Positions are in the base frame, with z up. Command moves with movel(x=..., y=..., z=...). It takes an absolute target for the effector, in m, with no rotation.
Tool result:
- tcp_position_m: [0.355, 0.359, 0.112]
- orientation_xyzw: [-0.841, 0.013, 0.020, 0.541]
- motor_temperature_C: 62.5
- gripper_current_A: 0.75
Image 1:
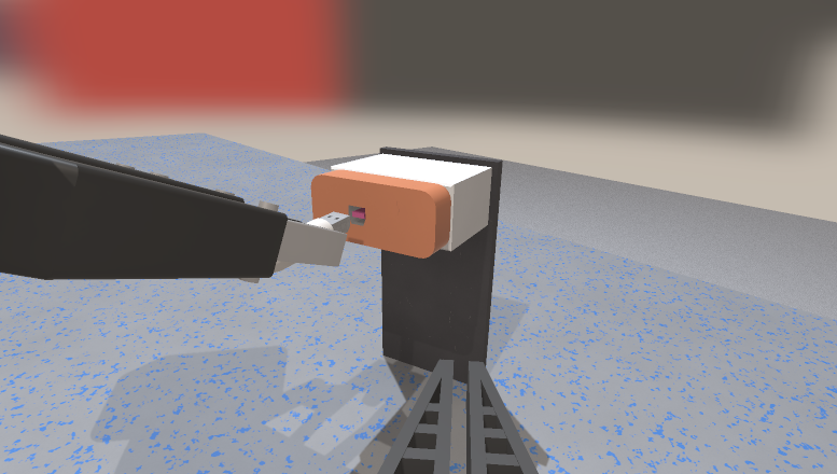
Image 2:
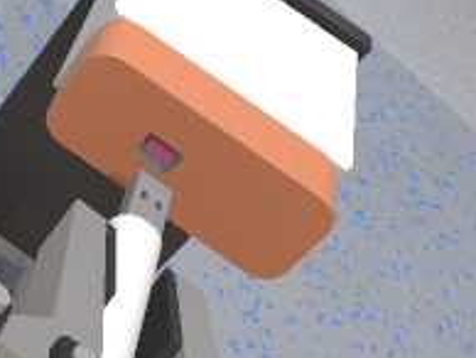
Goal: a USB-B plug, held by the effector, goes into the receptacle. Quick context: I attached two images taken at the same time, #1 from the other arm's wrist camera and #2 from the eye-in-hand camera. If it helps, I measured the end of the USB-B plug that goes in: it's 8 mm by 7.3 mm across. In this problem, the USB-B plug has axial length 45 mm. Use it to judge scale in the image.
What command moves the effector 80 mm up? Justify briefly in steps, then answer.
Now at [0.355, 0.359, 0.112]
Move by [0.000, 0.000, 0.080]
x: 0.355 + 0.000 = 0.355
y: 0.359 + 0.000 = 0.359
z: 0.112 + 0.080 = 0.192
Answer: movel(x=0.355, y=0.359, z=0.192)
